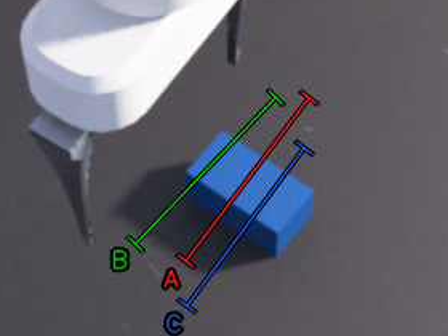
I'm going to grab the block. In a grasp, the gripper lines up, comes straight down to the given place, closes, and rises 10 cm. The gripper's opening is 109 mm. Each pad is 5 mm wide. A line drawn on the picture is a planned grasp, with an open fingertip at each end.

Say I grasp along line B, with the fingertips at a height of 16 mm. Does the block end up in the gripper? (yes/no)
yes
